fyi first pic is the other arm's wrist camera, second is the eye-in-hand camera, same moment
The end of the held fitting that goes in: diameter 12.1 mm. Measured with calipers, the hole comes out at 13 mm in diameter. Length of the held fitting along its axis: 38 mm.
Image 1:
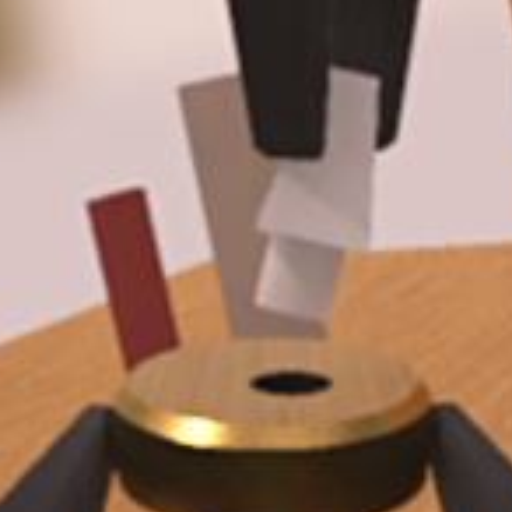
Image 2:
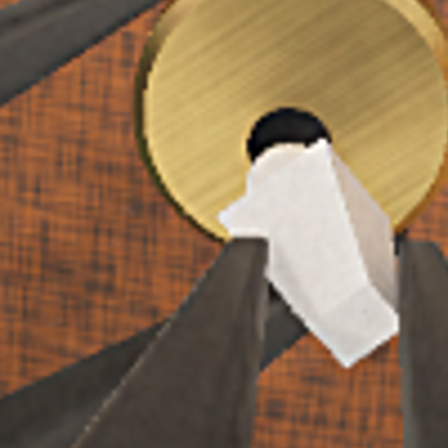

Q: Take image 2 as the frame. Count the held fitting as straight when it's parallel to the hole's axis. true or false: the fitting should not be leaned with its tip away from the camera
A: false
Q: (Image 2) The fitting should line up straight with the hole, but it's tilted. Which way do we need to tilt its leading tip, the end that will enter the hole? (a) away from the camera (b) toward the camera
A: a
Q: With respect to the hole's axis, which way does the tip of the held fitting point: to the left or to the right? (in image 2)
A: left
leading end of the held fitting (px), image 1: (292, 312)
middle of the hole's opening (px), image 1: (290, 383)
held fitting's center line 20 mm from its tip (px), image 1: (321, 189)
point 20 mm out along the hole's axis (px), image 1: (290, 260)
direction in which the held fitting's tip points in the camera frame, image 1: [-0.23, 0.97, 0.00]
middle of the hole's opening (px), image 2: (289, 147)
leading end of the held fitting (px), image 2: (285, 178)
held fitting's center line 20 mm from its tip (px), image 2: (319, 249)
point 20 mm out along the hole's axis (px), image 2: (283, 200)
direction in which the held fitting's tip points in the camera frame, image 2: [-0.26, -0.34, 0.90]
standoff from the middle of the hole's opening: 12 mm
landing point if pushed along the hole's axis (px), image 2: (289, 148)
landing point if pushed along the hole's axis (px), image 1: (292, 383)
